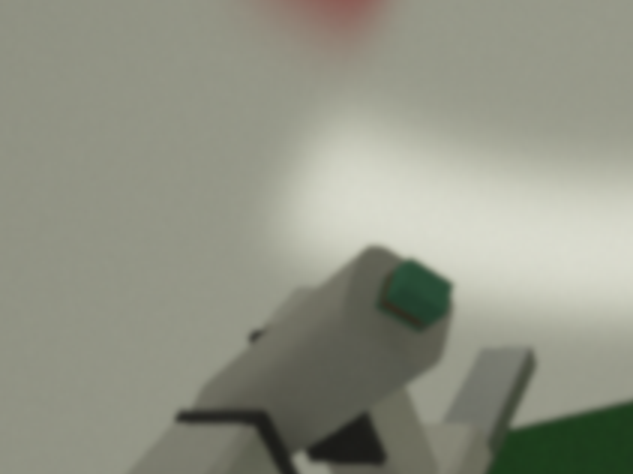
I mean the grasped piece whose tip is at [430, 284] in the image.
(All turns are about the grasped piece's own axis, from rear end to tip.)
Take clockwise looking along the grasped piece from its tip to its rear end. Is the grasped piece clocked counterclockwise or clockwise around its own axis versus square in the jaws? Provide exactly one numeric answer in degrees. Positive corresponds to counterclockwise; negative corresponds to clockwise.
17

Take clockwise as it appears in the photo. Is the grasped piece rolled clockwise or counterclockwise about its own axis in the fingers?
counterclockwise
